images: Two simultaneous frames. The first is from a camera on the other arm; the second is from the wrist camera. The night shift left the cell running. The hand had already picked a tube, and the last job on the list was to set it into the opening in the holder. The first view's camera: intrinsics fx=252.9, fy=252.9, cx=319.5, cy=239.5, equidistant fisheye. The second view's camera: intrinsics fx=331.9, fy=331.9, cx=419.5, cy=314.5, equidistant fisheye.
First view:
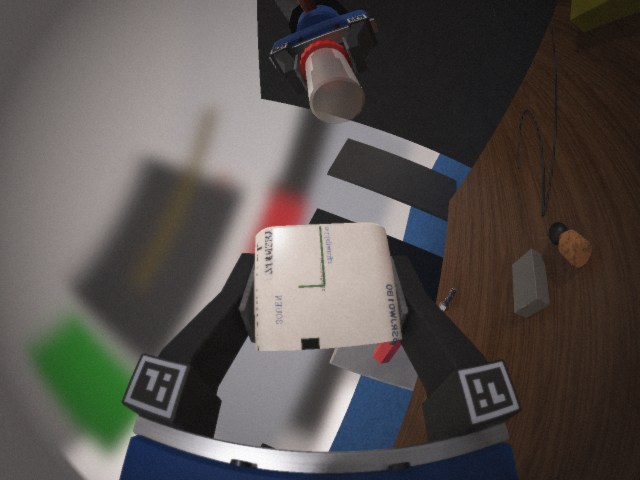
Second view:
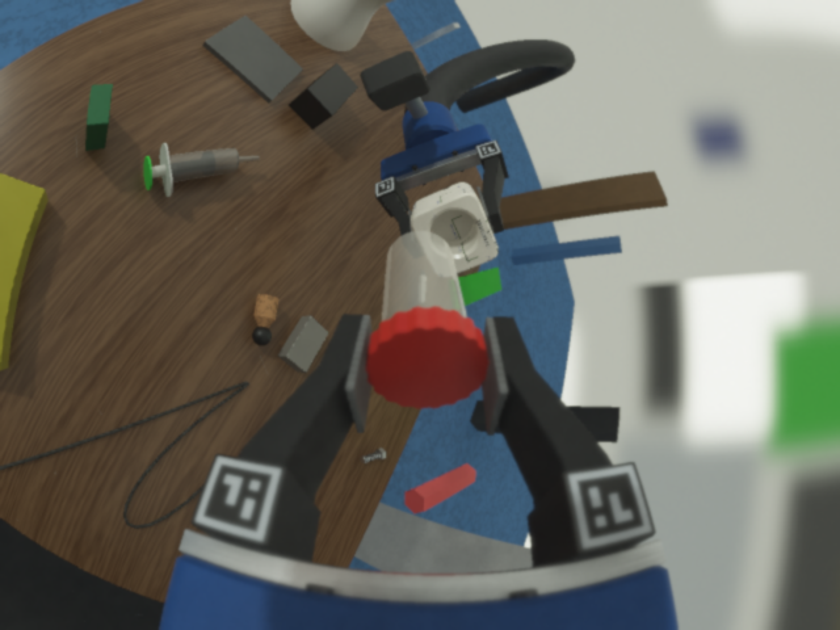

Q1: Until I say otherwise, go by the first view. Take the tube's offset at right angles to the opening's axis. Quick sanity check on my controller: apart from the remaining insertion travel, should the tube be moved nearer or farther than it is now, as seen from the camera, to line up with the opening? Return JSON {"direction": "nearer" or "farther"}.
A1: {"direction": "farther"}
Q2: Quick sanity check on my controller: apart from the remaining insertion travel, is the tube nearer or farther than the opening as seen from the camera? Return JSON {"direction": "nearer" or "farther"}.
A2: {"direction": "nearer"}
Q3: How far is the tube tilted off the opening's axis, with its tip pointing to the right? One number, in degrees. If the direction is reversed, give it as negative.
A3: 2
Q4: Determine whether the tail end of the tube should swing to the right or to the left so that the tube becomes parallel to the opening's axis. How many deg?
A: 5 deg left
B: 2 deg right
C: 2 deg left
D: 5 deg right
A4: B
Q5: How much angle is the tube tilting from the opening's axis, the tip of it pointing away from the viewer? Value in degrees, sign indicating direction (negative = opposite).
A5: -8
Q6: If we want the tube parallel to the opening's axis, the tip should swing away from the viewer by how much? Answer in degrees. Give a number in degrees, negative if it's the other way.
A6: 8
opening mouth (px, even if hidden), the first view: (318, 246)
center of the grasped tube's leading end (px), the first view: (337, 102)
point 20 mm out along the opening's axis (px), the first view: (315, 204)
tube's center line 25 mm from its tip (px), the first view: (331, 83)
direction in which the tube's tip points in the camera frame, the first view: [0.08, 0.85, -0.51]
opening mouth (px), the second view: (454, 233)
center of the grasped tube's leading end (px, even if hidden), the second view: (419, 259)
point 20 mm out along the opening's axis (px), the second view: (456, 244)
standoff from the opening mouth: 69 mm
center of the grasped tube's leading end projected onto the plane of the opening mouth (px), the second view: (423, 216)
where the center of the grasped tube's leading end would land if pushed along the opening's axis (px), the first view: (359, 224)
